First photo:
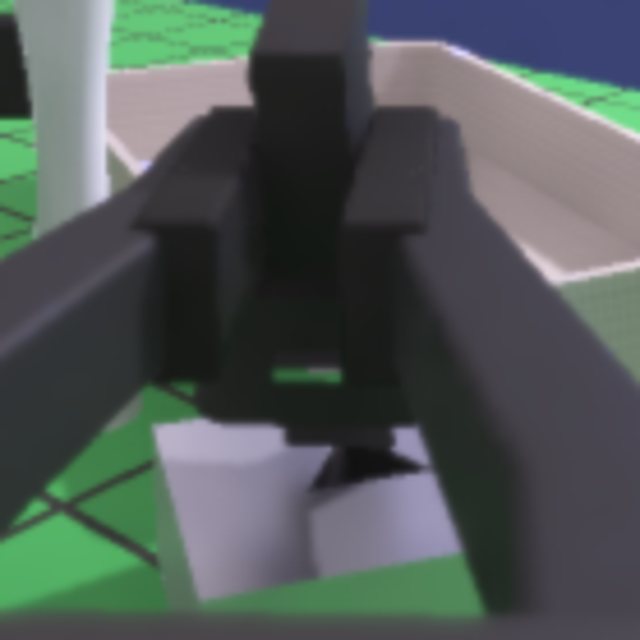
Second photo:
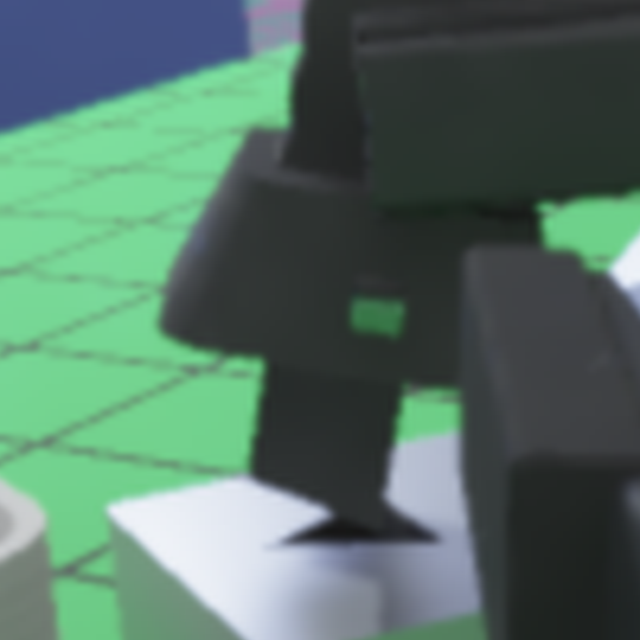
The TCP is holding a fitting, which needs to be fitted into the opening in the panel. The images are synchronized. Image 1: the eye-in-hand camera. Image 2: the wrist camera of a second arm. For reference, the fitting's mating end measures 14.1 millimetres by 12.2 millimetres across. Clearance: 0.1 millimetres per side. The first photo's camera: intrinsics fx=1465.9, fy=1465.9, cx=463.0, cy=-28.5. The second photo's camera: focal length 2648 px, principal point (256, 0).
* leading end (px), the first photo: (344, 425)
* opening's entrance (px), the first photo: (362, 462)
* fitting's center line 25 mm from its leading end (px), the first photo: (330, 265)
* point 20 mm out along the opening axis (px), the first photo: (361, 314)
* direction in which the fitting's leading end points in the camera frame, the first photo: [0.03, 0.91, 0.42]
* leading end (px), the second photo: (334, 496)
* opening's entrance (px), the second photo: (361, 526)
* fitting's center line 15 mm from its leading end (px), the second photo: (362, 334)
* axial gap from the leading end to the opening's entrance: 3.9 mm
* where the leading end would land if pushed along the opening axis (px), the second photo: (338, 538)
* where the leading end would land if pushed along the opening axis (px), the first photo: (344, 453)
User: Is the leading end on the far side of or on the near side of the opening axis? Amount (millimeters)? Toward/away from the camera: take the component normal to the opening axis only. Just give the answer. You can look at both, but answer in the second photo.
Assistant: 2.5 mm to the near side
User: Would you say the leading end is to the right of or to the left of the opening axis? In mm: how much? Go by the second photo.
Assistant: 2.1 mm left
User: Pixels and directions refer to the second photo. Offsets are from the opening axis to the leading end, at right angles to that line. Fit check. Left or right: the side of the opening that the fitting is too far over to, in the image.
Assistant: Left
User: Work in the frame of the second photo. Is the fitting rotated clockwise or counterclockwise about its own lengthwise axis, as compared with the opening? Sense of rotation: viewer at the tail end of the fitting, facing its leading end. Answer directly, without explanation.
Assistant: clockwise
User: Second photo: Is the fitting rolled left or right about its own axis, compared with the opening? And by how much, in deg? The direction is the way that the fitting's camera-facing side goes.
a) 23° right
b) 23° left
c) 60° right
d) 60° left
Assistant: b
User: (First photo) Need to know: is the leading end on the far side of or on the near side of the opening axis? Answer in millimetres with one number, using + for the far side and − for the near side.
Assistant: 2.4
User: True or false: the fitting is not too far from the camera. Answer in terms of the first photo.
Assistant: False
